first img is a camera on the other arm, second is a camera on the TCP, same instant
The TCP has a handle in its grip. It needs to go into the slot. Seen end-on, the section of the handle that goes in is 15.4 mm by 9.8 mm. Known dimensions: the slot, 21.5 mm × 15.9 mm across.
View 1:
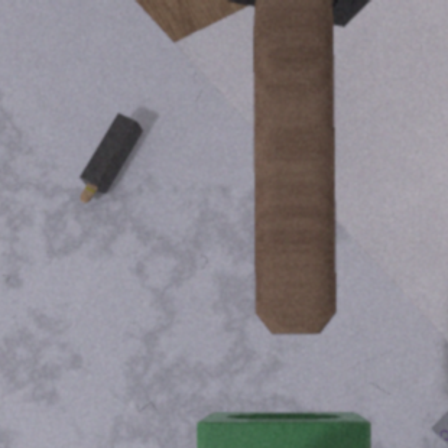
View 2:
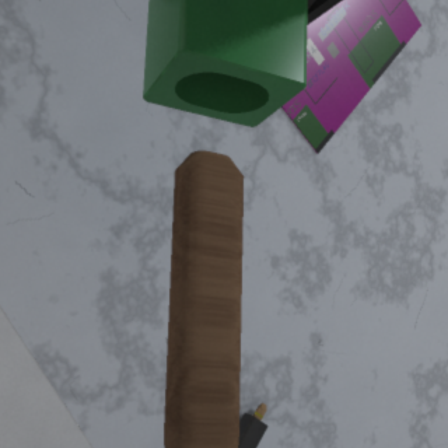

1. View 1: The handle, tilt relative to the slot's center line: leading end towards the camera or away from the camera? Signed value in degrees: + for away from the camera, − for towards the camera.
1

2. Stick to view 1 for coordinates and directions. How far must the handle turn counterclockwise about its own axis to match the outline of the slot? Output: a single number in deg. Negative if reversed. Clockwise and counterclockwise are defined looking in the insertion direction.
0

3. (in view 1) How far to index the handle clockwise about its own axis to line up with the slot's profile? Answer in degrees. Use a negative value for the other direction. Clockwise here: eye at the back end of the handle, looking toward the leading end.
0

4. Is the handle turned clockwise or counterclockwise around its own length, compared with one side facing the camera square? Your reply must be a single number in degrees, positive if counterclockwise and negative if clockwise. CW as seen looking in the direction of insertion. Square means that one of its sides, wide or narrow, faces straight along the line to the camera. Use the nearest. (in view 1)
1

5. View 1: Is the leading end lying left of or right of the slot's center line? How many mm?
Right, 2 mm
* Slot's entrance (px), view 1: [283, 416]
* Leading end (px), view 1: [296, 333]
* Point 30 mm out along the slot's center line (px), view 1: [283, 257]
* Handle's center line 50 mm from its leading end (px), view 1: [293, 70]
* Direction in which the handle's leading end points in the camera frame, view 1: [0.01, 1.00, -0.02]
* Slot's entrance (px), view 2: [222, 94]
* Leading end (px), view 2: [210, 157]
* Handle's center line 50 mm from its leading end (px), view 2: [203, 392]
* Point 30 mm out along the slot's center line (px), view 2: [217, 223]
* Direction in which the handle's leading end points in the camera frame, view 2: [0.03, -0.98, 0.20]
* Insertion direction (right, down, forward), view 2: [0.04, -0.98, 0.20]
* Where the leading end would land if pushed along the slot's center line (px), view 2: [212, 91]
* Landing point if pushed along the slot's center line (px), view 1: [296, 416]

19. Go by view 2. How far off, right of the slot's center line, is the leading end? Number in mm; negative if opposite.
-2
